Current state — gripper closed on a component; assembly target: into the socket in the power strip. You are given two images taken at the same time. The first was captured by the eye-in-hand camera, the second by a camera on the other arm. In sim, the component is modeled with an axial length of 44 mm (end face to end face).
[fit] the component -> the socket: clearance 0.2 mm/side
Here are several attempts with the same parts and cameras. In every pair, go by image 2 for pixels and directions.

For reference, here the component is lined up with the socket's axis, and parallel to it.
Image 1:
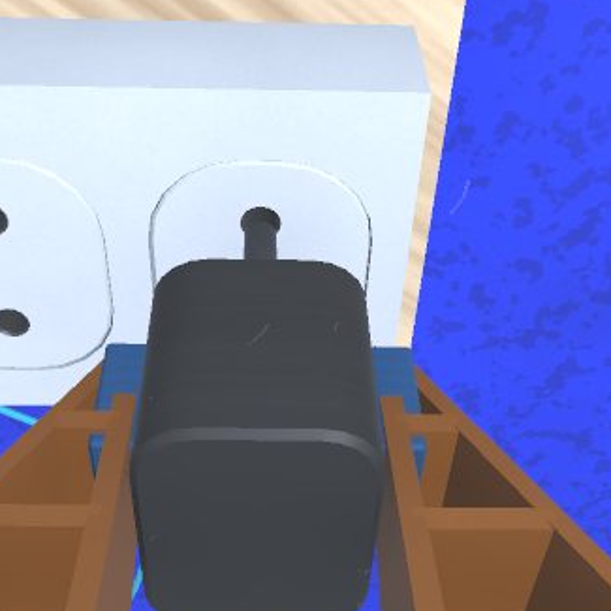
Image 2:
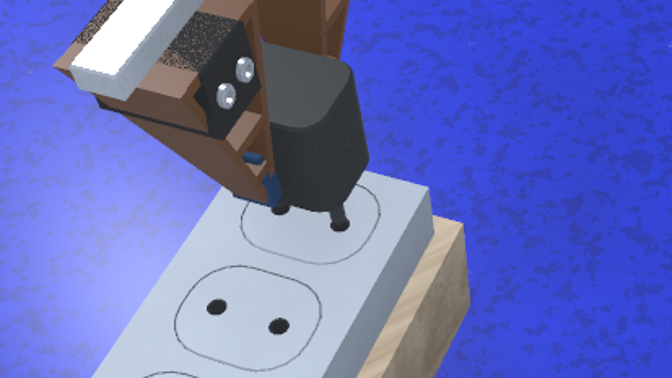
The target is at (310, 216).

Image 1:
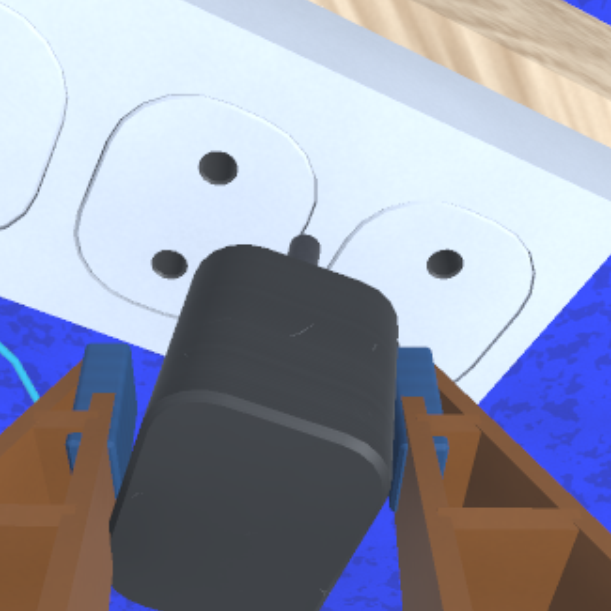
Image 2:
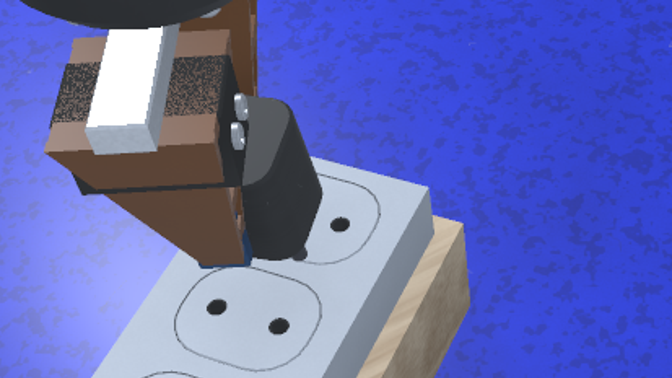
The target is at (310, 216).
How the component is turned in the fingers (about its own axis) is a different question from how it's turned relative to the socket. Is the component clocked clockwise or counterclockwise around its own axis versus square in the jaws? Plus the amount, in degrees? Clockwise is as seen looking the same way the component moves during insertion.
clockwise, 17°

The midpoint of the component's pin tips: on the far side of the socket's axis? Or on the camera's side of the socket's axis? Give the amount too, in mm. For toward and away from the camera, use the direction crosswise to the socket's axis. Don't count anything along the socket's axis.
camera's side, 17.1 mm

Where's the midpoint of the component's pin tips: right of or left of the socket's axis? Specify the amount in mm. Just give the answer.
left, 14.0 mm

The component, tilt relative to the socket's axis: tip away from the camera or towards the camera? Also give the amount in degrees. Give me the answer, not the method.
away, 4°
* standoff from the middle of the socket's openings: 9.7 mm
